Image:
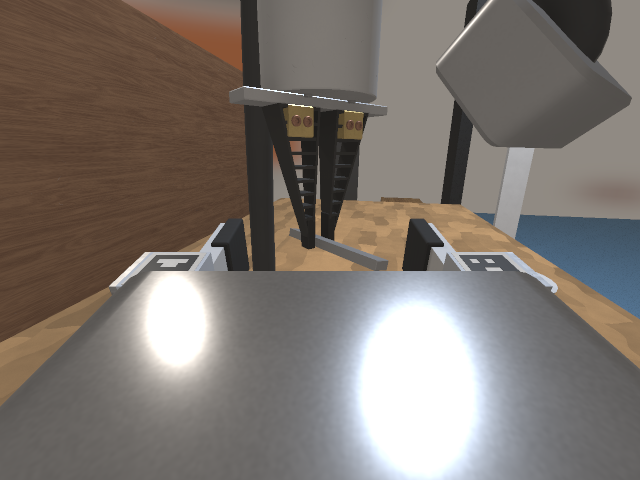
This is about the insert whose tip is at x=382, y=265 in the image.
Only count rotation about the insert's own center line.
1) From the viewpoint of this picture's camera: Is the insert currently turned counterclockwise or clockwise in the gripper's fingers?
clockwise

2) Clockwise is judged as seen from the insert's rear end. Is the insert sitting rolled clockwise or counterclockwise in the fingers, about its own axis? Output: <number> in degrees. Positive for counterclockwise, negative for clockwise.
13

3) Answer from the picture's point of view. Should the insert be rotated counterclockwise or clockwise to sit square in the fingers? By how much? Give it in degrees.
counterclockwise, 13°

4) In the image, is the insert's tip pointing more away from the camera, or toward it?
toward
